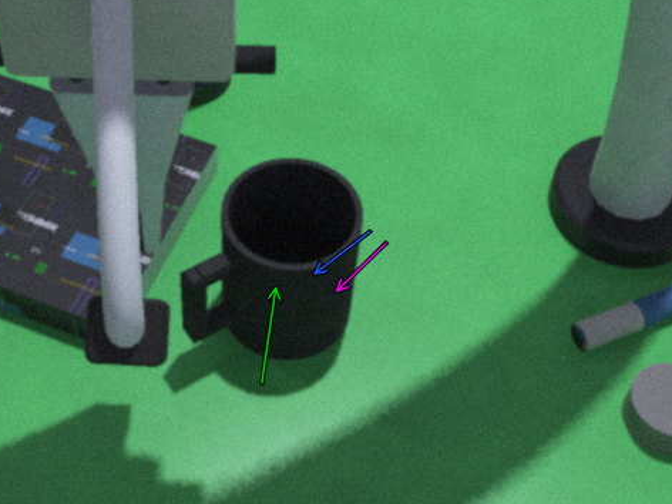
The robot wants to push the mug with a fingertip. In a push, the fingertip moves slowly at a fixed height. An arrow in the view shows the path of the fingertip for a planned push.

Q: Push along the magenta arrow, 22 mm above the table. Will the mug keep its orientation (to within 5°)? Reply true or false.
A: false
